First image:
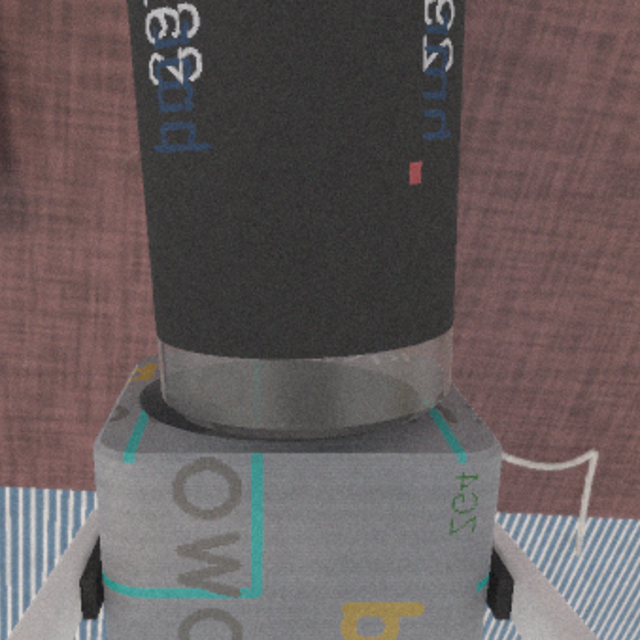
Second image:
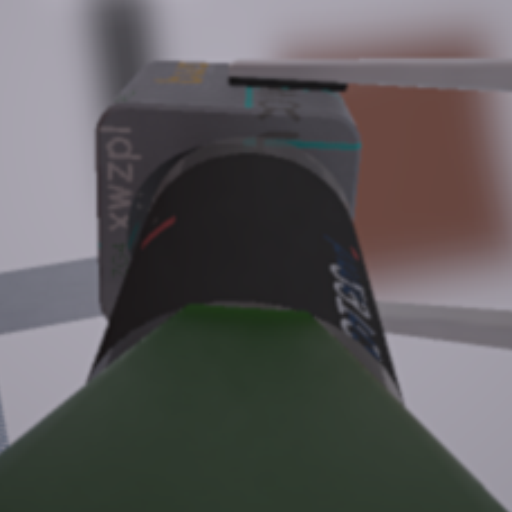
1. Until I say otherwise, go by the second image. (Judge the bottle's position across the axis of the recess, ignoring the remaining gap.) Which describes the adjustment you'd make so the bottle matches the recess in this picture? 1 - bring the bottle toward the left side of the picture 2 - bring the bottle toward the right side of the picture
1
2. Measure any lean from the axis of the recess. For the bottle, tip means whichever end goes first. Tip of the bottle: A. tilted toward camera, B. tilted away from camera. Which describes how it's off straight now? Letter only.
A
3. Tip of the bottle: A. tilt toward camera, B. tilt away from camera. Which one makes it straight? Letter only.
B
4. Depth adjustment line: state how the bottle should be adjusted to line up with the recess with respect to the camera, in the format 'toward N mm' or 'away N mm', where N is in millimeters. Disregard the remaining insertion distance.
away 4 mm
